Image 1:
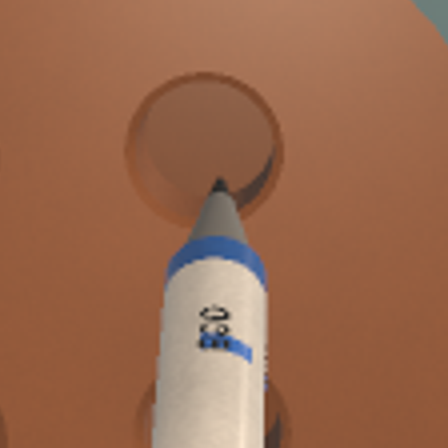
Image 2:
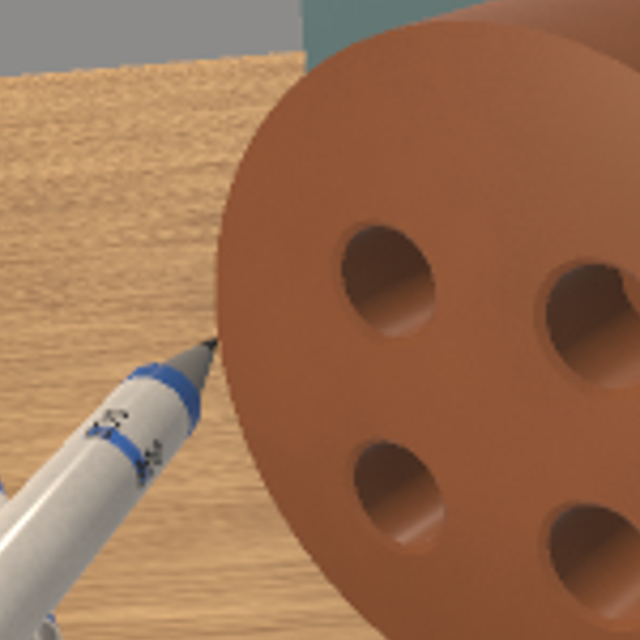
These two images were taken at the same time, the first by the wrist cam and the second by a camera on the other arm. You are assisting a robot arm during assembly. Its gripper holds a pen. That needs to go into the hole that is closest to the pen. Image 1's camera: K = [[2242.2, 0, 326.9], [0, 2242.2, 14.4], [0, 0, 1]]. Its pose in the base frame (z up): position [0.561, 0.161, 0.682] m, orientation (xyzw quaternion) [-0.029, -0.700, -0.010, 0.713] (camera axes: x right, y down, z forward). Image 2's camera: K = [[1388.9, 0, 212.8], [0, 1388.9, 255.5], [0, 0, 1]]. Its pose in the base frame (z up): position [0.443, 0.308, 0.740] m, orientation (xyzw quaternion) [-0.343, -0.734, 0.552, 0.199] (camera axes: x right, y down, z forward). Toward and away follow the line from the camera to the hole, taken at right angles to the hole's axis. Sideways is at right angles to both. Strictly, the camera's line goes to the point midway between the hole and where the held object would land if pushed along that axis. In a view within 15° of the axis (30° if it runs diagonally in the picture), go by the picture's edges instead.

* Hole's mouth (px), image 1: (204, 151)
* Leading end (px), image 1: (220, 181)
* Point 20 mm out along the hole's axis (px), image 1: (197, 172)
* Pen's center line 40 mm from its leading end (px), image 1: (209, 416)
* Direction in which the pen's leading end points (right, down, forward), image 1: [-0.02, -0.45, 0.89]
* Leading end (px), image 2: (214, 341)
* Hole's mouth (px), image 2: (382, 284)
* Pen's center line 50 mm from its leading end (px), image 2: (38, 545)
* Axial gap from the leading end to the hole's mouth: 34 mm
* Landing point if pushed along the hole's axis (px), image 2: (377, 264)
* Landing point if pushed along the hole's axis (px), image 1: (228, 144)

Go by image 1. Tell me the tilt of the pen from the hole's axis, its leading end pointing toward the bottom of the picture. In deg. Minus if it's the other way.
-24

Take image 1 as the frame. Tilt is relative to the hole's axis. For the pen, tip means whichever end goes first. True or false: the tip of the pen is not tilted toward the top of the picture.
False

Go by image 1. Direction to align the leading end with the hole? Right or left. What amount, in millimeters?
Left, 3 mm

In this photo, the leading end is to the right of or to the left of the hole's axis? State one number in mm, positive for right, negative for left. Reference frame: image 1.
3
